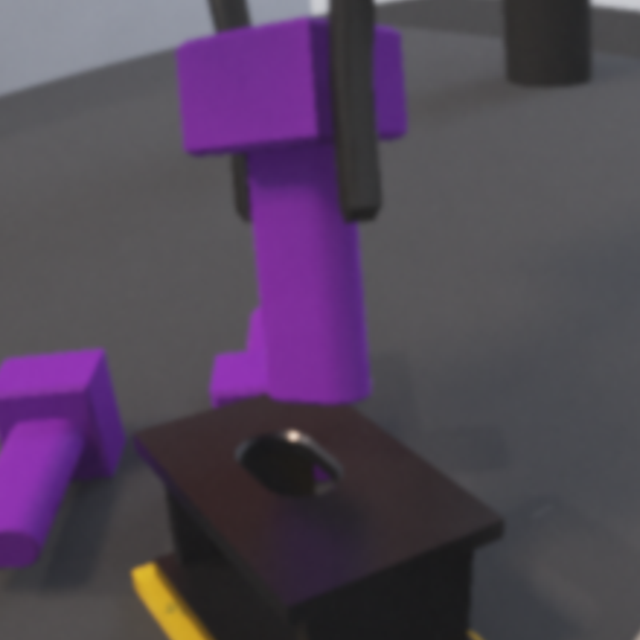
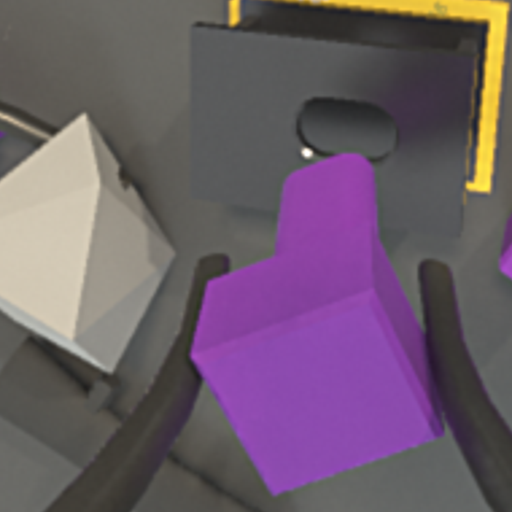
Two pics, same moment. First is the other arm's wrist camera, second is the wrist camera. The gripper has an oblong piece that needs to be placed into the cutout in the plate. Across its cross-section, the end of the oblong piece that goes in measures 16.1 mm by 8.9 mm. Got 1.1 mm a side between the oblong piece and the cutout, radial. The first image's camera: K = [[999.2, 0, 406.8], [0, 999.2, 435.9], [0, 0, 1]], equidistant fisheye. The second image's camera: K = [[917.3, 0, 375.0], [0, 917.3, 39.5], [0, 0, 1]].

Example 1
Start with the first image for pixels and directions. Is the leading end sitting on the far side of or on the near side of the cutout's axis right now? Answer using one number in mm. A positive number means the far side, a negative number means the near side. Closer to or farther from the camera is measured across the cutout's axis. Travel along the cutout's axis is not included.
2.5

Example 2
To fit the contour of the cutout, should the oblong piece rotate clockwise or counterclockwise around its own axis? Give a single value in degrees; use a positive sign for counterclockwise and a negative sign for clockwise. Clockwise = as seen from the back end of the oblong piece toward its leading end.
-25

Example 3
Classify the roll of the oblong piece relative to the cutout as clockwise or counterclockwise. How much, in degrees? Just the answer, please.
25 degrees counterclockwise

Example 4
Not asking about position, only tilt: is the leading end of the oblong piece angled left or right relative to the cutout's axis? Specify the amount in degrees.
3 degrees right

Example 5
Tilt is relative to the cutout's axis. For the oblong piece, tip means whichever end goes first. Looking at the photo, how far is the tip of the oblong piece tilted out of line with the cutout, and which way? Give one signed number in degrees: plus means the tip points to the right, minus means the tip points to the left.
3°

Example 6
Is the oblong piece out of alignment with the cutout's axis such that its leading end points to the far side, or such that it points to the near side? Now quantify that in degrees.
14 degrees to the near side

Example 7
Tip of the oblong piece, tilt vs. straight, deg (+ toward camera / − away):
14°

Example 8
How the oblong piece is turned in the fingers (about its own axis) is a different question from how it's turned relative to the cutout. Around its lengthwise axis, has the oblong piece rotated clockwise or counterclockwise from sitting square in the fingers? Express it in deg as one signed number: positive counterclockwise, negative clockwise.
25
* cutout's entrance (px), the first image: (288, 462)
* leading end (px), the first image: (320, 396)
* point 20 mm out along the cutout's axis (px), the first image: (281, 338)
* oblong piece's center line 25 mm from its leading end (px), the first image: (304, 224)
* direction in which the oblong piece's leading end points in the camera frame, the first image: [0.07, 0.96, 0.27]
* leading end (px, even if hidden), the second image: (328, 182)
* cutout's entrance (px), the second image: (344, 132)
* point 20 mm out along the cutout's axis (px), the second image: (314, 176)
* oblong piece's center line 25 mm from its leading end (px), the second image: (325, 267)
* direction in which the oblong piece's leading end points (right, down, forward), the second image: [-0.03, -0.34, 0.94]
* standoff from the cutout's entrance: 9.4 mm
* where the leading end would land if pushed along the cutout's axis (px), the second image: (342, 162)
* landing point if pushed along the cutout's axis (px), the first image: (322, 452)
